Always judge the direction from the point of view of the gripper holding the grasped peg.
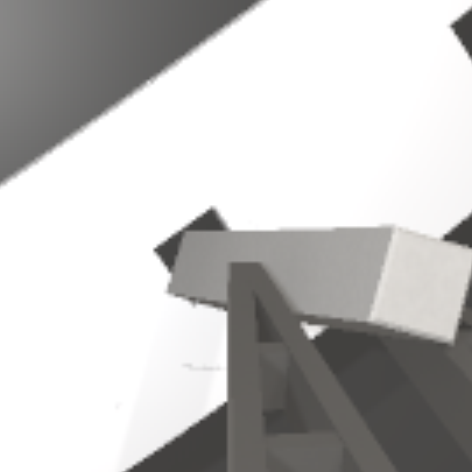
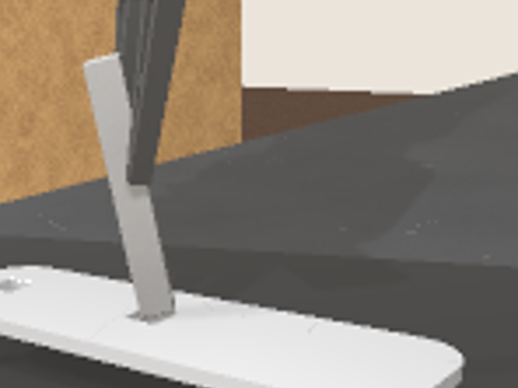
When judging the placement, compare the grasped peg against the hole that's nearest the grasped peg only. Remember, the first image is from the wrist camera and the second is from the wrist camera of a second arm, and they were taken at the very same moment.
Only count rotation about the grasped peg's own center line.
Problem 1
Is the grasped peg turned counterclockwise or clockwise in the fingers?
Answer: clockwise
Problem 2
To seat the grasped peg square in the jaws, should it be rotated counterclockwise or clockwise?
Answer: counterclockwise
